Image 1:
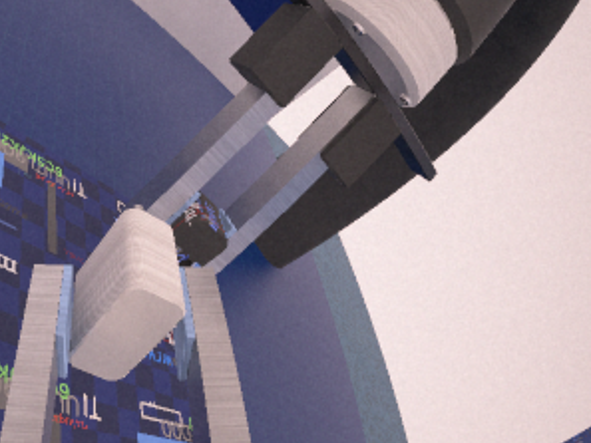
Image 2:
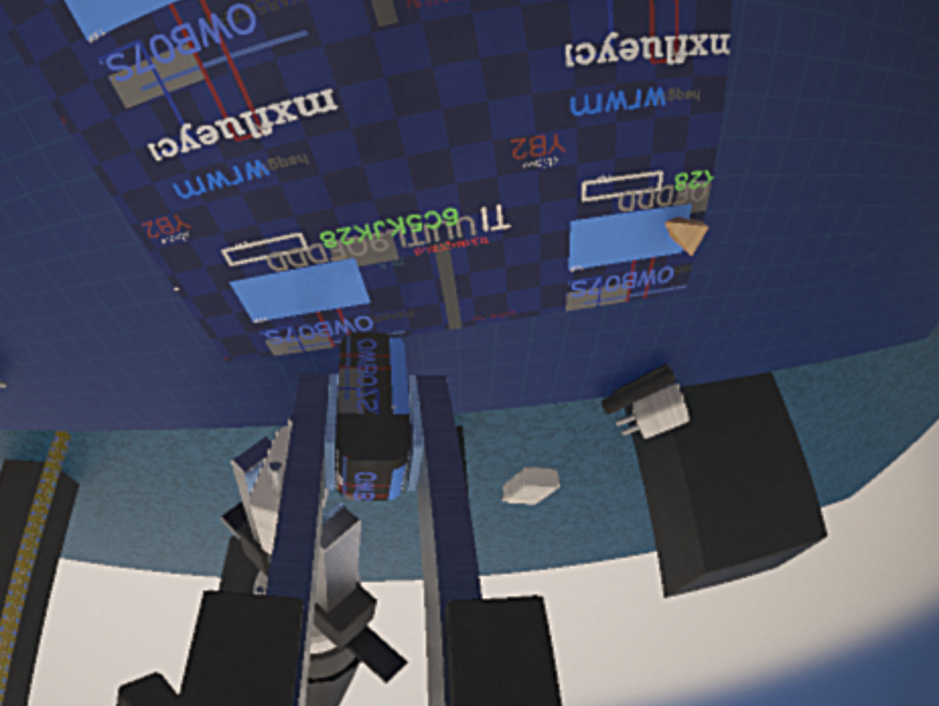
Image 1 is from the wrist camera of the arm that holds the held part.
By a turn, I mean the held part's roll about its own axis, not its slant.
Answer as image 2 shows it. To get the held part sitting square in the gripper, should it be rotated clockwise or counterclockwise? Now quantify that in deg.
30° clockwise
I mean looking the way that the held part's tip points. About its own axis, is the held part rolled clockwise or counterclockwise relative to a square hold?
clockwise
